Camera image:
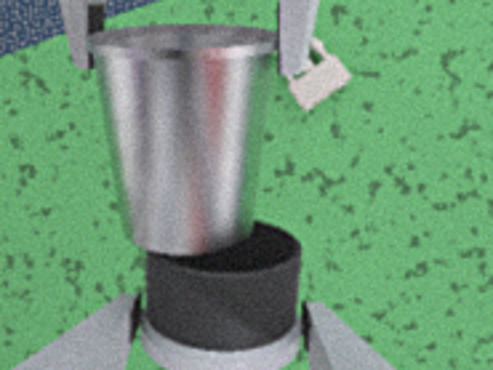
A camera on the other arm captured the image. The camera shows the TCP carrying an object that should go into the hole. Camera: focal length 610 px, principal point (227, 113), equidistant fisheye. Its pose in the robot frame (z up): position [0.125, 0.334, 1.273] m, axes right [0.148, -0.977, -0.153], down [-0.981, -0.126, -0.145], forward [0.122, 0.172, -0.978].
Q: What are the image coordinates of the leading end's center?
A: (187, 224)
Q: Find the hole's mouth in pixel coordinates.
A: (223, 242)
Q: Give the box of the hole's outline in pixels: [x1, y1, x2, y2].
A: [150, 217, 297, 273]
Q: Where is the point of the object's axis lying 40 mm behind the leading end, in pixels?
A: (184, 50)
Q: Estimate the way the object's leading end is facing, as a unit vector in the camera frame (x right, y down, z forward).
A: [0.00, 0.97, 0.25]
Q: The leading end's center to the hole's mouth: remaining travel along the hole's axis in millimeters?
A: 3.4 mm
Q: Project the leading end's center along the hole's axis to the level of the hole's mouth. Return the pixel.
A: (186, 237)
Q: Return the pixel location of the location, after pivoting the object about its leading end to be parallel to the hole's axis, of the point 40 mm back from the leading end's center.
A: (191, 48)
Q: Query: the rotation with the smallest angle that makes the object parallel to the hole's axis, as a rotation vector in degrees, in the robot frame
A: [0, 5, -1]
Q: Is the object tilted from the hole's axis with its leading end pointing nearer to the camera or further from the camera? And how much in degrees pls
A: further, 4 deg
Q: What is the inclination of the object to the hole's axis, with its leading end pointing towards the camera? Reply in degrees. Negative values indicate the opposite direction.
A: -4
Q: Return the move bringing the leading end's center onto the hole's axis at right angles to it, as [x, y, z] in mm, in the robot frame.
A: [0.4, -8.7, 0.3]
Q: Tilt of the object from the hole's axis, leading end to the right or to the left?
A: right
